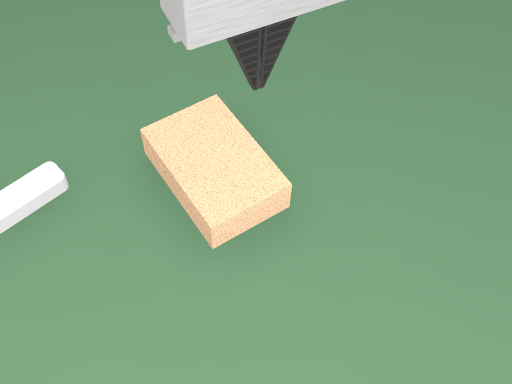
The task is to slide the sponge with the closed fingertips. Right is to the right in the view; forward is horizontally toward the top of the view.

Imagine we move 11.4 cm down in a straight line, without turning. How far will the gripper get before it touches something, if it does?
About 9.7 cm
